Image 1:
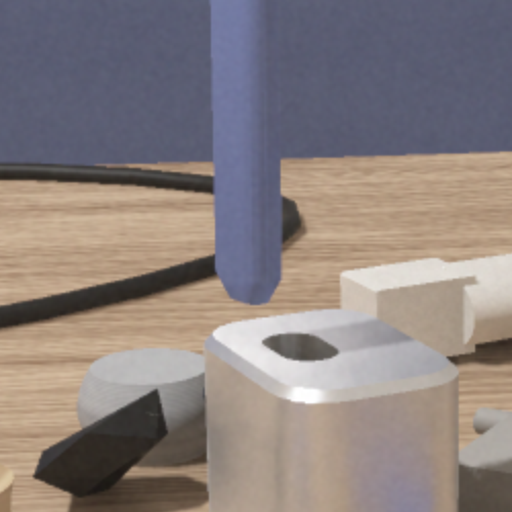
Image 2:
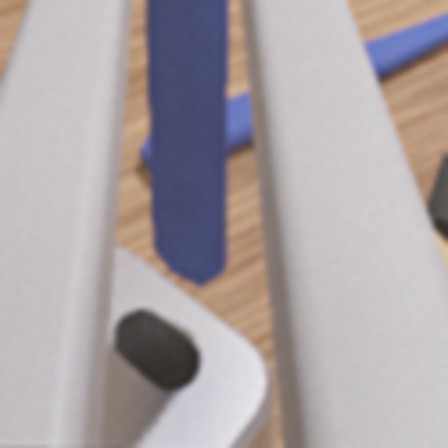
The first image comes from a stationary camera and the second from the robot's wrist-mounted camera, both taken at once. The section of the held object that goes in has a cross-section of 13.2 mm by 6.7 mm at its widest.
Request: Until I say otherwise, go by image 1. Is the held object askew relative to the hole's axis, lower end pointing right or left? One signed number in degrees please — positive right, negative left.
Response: -1
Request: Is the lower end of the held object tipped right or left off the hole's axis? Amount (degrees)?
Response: Left, 1°
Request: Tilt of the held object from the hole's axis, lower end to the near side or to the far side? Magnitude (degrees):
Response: Near side, 1°
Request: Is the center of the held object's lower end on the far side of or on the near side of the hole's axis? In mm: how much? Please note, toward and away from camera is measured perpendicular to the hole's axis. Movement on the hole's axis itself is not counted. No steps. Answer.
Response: Near side, 3 mm
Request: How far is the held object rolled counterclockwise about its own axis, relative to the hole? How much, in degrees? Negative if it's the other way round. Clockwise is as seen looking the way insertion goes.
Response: 11
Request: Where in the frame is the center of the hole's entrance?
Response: (300, 346)
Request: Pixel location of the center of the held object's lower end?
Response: (248, 299)
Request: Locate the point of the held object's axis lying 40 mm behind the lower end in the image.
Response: (245, 45)
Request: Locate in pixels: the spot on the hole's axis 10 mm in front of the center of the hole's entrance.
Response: (299, 286)
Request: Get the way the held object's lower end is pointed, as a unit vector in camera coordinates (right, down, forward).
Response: [0.01, 0.96, 0.27]
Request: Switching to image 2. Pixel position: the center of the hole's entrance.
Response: (156, 348)
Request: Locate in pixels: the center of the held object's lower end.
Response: (189, 269)
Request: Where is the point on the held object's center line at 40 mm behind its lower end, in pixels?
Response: (187, 73)
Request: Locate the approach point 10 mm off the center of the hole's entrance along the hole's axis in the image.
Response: (155, 301)
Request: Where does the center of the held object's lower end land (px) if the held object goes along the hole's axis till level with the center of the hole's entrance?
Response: (190, 310)
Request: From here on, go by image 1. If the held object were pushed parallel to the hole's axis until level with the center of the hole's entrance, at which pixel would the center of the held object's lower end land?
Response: (250, 354)
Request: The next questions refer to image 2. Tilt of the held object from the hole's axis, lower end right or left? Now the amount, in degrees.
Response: 0°
